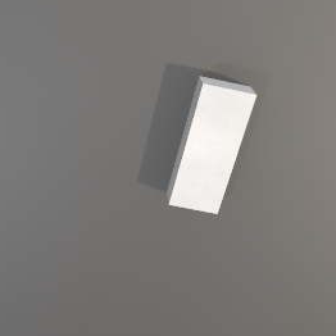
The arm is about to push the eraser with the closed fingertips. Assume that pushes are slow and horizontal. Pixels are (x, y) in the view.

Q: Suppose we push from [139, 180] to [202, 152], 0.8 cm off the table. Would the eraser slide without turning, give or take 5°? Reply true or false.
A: false
